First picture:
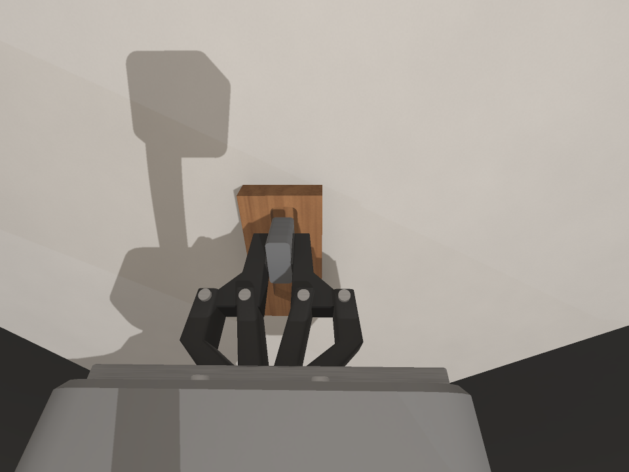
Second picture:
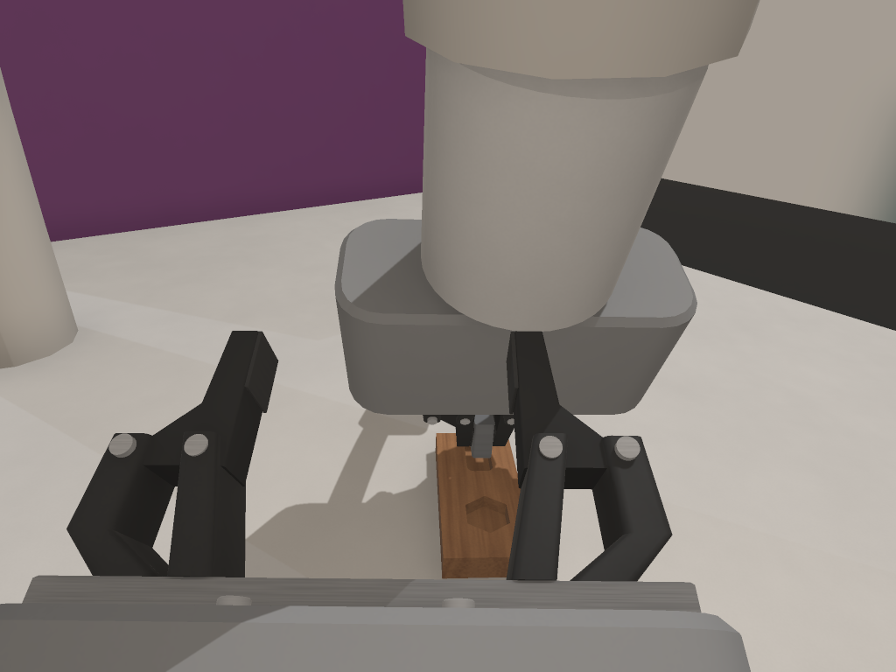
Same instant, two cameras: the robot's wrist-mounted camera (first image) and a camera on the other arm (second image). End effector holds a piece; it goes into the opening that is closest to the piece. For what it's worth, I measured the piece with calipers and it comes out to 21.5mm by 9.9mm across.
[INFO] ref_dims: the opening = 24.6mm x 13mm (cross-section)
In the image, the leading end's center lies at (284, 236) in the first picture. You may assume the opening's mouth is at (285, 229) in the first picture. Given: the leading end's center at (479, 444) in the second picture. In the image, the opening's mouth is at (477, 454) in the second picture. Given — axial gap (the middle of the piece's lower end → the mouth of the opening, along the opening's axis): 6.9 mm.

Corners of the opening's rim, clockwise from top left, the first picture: (269, 206), (297, 206), (299, 249), (274, 248)
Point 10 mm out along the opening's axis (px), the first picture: (282, 240)
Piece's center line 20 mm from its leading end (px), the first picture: (279, 263)
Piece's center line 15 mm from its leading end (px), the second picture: (481, 420)
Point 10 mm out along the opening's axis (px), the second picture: (479, 439)
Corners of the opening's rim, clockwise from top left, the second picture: (463, 439), (487, 439), (493, 470), (467, 471)
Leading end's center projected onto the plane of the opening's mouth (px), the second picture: (478, 454)
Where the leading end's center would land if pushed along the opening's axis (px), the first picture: (285, 229)
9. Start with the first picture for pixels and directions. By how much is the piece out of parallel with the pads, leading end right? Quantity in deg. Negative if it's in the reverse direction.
0
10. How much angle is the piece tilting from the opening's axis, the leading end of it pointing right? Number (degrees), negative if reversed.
0
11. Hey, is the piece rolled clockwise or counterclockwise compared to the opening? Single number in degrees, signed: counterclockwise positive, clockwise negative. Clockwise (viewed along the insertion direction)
0
